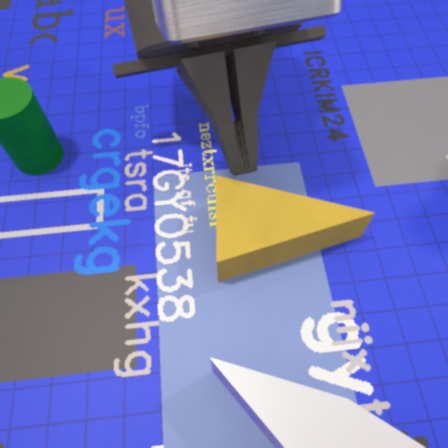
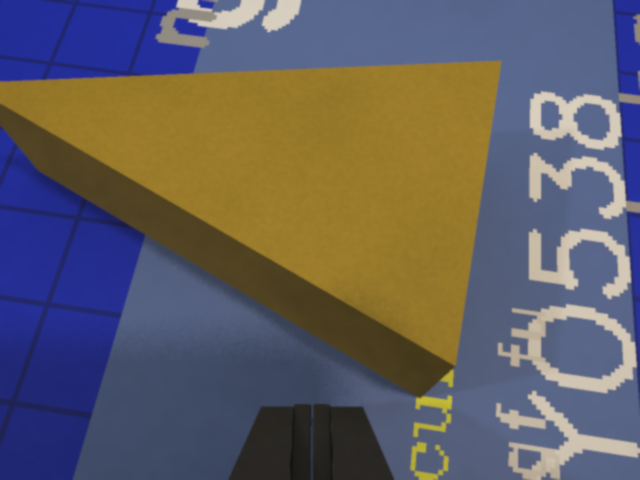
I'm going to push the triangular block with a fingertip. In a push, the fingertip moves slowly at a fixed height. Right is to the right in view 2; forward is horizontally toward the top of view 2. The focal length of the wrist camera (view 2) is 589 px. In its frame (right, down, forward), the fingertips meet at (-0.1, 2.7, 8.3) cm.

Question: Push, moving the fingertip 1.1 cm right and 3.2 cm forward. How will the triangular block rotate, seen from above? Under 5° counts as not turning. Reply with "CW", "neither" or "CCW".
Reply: CCW
